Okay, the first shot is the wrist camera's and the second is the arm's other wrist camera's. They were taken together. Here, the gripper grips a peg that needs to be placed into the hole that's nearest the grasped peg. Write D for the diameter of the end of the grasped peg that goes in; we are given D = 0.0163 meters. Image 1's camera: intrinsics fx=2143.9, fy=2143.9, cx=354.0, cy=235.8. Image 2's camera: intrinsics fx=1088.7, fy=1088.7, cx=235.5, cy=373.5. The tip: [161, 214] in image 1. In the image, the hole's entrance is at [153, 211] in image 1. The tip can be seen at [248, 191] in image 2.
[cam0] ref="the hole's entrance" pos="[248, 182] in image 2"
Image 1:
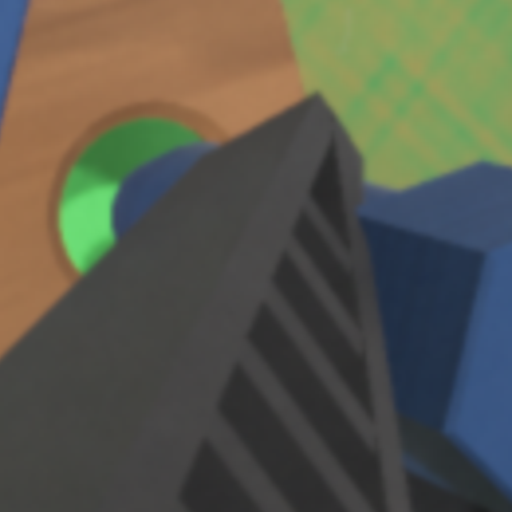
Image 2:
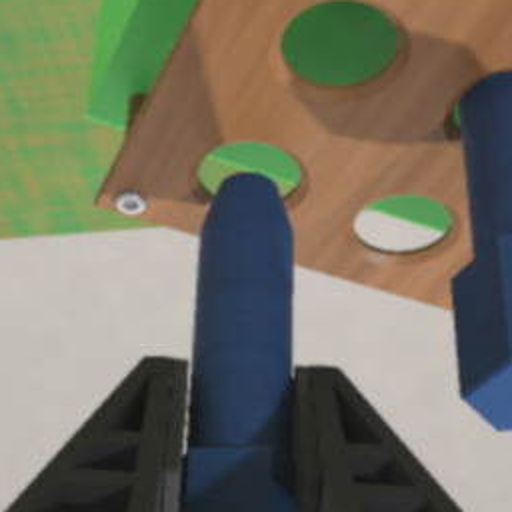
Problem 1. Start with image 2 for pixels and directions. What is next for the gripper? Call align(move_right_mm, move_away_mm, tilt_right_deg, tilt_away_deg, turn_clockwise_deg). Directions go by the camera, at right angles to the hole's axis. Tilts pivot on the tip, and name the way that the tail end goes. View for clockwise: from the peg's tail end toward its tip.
align(0.0, 0.0, 0, 0, 0)
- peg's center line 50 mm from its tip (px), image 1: [407, 302]
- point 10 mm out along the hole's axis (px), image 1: [192, 226]
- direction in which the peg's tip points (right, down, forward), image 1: [-0.46, -0.14, 0.88]
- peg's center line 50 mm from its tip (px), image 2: [239, 444]
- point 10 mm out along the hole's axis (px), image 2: [247, 226]
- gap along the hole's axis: 2 mm
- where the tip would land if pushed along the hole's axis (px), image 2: [248, 182]
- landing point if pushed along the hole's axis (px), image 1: [153, 211]
